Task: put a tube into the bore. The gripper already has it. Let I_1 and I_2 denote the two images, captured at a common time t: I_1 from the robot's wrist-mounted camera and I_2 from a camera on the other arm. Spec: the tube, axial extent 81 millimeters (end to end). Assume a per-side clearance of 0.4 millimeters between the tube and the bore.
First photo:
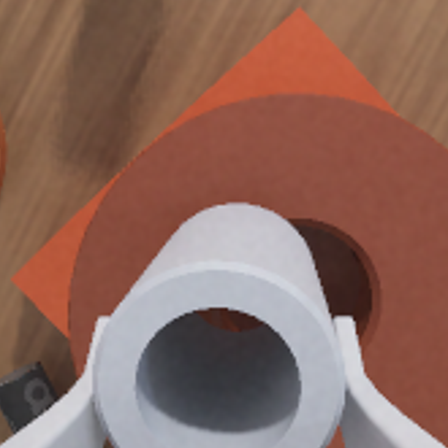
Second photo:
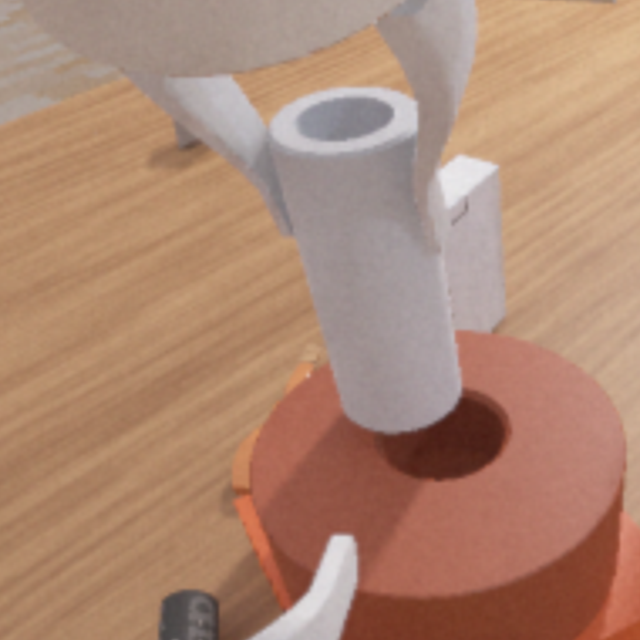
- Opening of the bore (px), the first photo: (296, 303)
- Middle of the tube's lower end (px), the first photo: (236, 282)
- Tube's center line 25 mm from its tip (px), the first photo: (232, 305)
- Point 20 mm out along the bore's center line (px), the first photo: (302, 322)
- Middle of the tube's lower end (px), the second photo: (401, 391)
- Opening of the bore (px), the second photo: (443, 431)
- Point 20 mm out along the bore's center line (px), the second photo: (436, 379)
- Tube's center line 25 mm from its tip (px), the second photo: (386, 321)
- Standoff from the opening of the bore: 0.77 cm
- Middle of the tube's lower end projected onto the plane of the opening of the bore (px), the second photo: (405, 410)
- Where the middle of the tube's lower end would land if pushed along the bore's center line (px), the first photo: (236, 275)
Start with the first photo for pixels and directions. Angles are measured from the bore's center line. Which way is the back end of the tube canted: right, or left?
It's canted left.
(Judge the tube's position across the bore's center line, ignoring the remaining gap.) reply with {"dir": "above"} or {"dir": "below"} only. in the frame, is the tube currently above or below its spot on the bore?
{"dir": "above"}
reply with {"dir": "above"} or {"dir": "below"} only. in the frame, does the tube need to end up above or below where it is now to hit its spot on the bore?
{"dir": "below"}
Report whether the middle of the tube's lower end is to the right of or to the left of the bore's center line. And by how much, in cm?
Left, 1.39 cm
